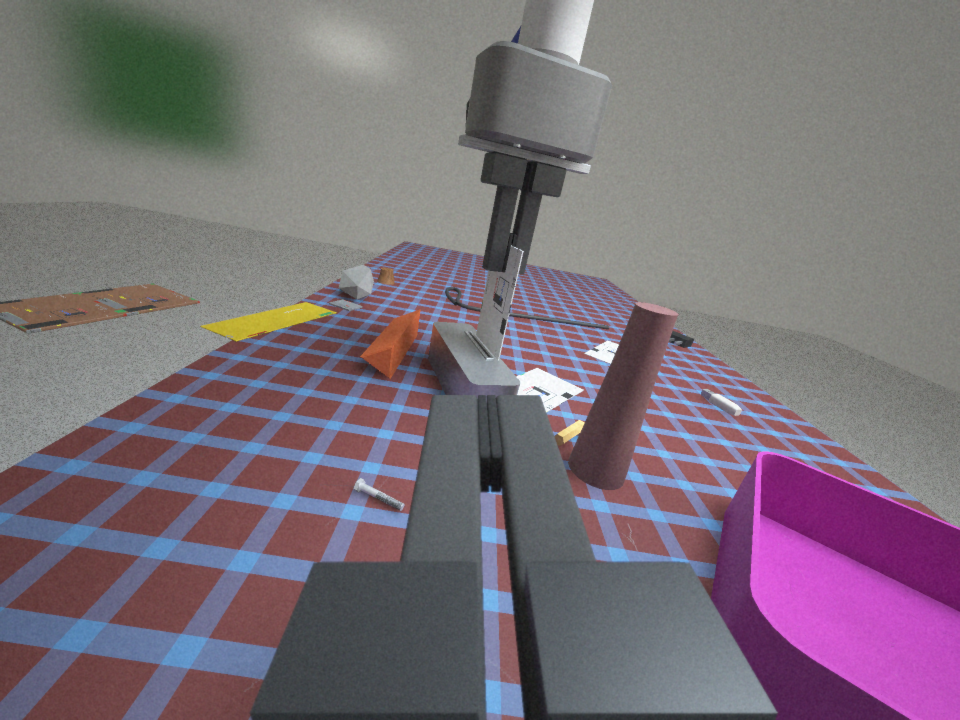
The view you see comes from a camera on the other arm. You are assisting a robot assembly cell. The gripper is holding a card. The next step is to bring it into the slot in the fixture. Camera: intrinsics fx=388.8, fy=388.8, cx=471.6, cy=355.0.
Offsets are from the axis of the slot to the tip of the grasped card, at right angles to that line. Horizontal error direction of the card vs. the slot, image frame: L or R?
R
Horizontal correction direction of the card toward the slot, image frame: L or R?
L
